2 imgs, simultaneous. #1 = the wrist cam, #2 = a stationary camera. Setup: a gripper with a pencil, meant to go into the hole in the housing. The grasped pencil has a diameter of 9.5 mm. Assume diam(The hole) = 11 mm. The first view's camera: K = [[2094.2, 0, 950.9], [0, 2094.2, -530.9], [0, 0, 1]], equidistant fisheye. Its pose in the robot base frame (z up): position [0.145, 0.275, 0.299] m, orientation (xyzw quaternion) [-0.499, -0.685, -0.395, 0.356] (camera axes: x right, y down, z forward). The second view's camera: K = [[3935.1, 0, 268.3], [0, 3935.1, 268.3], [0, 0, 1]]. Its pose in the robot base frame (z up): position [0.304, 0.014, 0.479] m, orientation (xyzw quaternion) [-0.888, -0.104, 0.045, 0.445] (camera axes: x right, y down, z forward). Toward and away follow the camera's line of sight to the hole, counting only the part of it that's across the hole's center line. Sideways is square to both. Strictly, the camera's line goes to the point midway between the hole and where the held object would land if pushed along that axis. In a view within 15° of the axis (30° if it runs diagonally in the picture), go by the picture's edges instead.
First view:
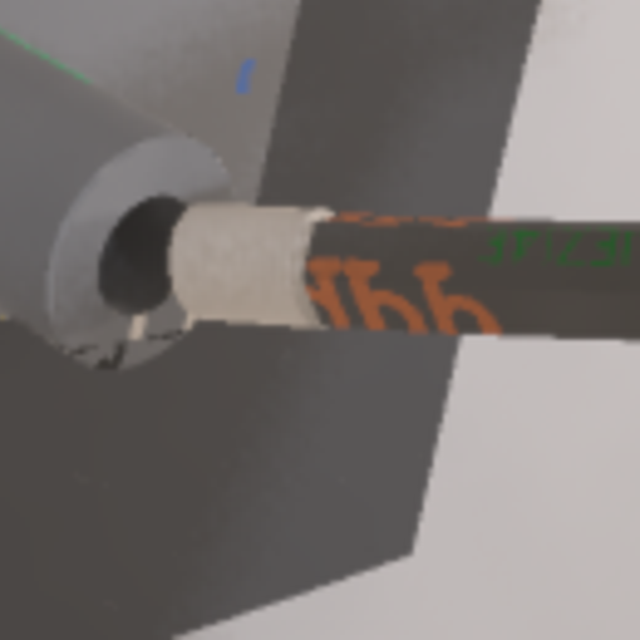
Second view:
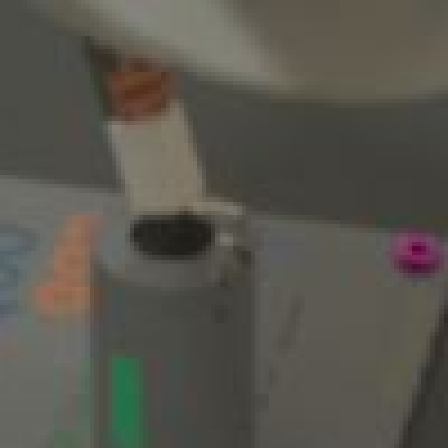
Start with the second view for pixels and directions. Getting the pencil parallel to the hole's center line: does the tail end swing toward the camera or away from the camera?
toward

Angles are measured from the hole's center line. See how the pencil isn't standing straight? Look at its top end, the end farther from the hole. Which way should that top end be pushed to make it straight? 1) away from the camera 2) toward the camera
2

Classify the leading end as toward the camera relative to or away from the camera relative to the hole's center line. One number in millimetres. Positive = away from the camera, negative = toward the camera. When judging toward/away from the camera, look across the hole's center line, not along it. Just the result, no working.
+2

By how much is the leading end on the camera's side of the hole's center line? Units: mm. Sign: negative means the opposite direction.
-2

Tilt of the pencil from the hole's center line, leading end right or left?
right

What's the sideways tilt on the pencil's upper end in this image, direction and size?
Left, 16°
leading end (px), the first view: [192, 260]
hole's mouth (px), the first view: [147, 256]
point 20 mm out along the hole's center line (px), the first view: [326, 359]
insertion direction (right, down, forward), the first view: [-0.88, -0.19, 0.44]
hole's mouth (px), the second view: [173, 234]
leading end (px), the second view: [170, 204]
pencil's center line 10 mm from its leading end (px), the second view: [148, 131]
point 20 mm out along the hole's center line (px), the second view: [172, 102]
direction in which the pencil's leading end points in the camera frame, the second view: [0.27, 0.90, 0.36]
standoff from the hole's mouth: 3 mm
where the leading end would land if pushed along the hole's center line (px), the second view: [170, 224]
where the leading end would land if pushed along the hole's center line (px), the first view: [166, 244]

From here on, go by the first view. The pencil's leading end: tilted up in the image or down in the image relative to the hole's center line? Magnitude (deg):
22° down

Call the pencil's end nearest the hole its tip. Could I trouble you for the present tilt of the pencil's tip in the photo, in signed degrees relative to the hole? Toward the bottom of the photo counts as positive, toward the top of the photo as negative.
+22°

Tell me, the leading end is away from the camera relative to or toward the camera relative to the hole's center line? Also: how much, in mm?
1 mm away

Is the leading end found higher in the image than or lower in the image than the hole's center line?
higher

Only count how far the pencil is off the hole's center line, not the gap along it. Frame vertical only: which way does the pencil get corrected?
Toward the bottom
